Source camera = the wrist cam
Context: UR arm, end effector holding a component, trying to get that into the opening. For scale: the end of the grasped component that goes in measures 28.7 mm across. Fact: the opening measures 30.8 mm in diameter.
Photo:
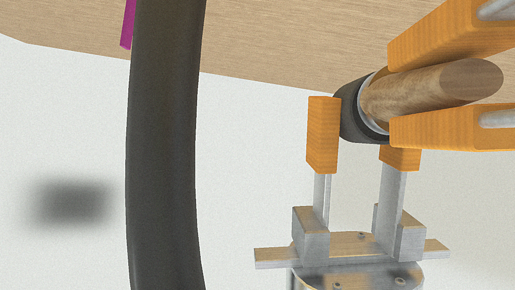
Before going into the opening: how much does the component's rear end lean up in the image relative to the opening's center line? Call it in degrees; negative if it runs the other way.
2
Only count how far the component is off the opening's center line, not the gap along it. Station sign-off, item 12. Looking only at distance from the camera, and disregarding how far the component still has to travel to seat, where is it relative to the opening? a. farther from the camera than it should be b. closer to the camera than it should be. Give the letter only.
b
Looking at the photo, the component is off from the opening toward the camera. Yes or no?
Yes
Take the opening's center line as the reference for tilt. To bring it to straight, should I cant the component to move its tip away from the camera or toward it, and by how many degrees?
Tip toward the camera, 5°
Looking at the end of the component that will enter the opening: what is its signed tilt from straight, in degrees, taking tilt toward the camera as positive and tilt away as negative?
-5°
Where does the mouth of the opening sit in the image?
[384, 107]
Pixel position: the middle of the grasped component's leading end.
[388, 102]
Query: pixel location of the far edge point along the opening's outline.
[416, 101]
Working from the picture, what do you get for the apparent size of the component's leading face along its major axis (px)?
63
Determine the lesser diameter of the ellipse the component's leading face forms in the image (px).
62
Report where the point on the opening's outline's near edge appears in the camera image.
[352, 113]
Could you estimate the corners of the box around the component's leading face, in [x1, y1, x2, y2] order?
[357, 70, 420, 133]
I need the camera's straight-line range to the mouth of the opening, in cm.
13.9 cm
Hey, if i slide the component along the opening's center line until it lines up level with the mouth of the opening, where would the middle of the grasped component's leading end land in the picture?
[382, 103]
